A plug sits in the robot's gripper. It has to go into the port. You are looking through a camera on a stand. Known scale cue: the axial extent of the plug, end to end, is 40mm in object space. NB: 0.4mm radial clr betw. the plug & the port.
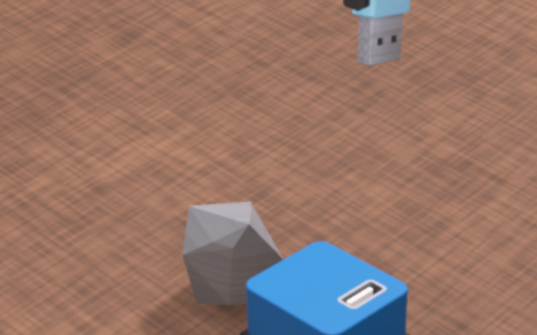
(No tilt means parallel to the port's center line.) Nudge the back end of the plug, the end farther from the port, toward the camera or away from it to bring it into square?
Toward the camera

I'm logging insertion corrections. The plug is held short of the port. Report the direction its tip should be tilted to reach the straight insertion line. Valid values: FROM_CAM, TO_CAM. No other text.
FROM_CAM

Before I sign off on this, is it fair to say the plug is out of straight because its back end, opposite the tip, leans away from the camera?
Yes

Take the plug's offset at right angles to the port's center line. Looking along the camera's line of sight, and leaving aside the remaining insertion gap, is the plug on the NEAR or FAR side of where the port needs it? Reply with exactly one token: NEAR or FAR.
NEAR

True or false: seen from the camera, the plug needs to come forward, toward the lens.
False

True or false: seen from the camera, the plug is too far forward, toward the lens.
True

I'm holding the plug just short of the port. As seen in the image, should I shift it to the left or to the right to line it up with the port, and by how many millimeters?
To the left, 3.1 mm

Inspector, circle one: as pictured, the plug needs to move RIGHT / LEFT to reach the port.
Left
